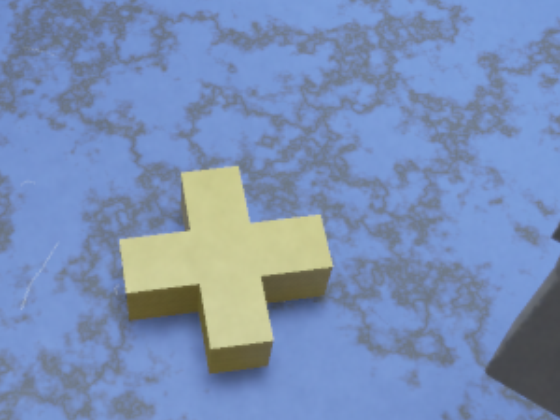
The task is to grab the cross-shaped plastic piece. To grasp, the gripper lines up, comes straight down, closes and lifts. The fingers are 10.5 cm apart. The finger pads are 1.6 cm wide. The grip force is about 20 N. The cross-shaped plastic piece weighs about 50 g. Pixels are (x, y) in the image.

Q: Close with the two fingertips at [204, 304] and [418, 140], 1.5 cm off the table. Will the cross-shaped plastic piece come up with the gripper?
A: No.
